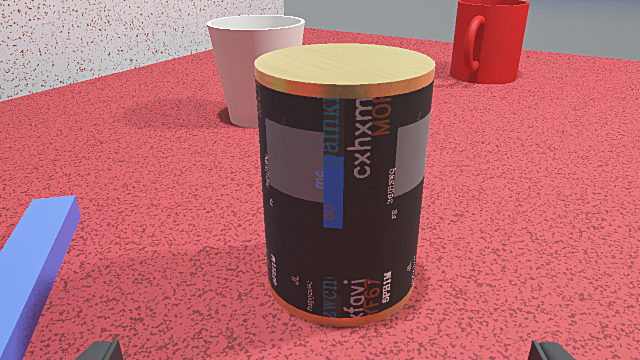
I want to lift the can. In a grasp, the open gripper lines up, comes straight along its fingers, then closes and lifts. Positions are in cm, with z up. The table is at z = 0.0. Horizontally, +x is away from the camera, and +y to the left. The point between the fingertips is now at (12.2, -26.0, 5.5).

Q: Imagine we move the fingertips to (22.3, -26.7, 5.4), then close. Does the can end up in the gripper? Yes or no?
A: Yes

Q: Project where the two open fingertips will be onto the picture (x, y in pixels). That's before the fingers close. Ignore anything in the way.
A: (218, 187) and (457, 187)

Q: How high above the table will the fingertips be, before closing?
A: 5.4 cm
